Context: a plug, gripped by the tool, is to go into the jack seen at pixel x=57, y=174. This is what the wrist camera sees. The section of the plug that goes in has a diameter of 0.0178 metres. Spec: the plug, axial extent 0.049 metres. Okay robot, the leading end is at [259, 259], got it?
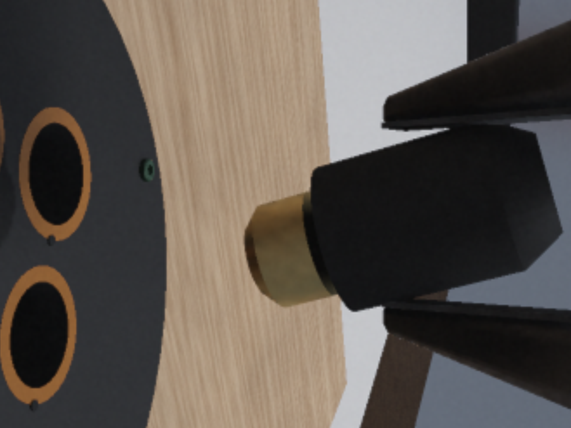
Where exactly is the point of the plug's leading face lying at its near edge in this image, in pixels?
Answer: [247, 261]
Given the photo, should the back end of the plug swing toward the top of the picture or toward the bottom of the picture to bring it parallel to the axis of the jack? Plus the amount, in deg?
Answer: 15 deg down
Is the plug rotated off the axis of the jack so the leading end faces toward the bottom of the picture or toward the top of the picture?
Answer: Down
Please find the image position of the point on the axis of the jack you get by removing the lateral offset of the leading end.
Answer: [257, 171]
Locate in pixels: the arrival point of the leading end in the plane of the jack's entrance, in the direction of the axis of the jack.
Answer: [59, 257]
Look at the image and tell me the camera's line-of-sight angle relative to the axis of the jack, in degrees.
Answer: 59
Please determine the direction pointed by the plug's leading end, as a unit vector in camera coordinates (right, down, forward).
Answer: [-0.93, 0.26, 0.26]
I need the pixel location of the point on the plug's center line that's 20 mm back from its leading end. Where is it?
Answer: [371, 229]
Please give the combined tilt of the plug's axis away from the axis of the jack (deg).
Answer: 15
